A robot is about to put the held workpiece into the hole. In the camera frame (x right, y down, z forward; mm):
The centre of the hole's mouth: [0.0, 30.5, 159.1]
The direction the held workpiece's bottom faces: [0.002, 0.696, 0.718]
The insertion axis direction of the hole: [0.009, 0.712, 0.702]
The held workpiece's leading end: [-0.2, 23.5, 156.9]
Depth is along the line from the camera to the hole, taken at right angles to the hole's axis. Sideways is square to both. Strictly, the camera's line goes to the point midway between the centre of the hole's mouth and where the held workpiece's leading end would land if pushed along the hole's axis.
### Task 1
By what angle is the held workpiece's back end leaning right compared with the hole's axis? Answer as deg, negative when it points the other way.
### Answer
0
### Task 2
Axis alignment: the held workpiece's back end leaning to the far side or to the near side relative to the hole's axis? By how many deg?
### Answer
1° to the near side
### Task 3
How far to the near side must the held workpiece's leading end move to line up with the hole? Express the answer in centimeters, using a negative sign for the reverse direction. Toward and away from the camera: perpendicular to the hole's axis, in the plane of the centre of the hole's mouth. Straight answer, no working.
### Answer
0.35
